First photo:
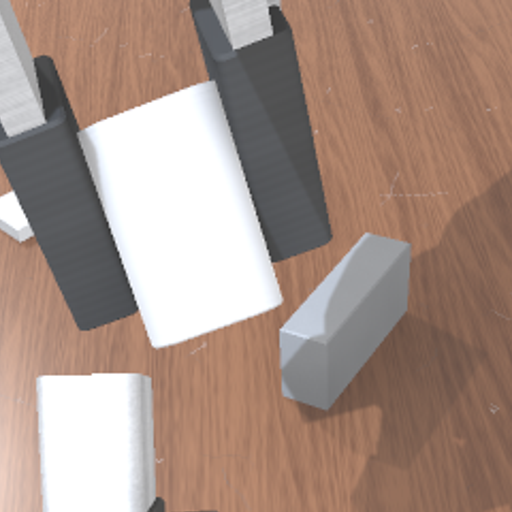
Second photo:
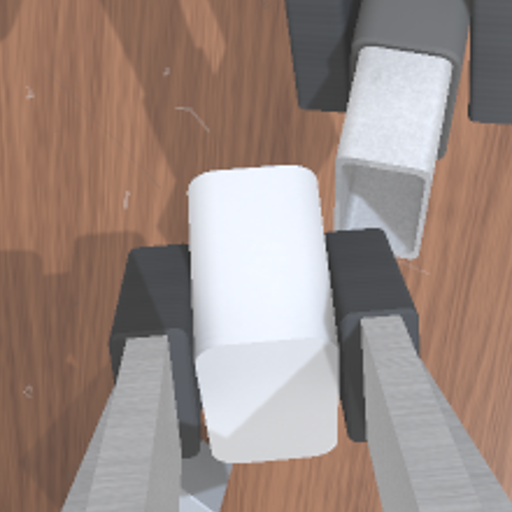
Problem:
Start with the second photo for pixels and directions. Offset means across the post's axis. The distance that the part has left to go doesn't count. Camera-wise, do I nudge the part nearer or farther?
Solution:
nearer

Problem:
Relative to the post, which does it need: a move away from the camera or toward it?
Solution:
toward

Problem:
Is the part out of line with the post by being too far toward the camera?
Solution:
No

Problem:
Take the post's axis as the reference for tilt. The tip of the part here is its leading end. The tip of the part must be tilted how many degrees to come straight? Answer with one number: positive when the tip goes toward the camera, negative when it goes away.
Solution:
+13°

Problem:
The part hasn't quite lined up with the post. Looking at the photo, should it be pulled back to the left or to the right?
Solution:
It should be pulled back to the right.

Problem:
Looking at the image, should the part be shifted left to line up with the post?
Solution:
No

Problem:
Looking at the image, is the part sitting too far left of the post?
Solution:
Yes

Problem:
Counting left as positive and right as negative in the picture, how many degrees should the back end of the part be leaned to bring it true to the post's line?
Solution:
16°
